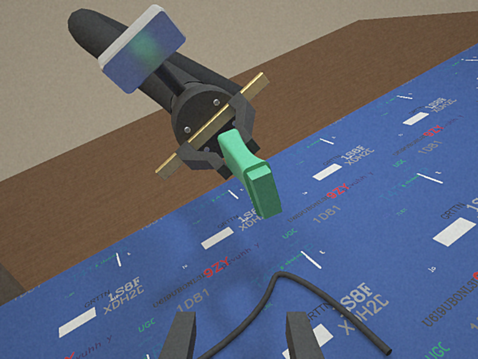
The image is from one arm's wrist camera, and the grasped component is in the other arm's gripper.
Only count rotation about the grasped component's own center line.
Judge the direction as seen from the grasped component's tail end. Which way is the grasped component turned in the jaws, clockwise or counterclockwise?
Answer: Counterclockwise

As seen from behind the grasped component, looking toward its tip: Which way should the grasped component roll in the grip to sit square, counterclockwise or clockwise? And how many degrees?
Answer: Clockwise, 21.7°

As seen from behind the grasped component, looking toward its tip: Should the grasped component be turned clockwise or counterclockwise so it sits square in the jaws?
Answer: Clockwise
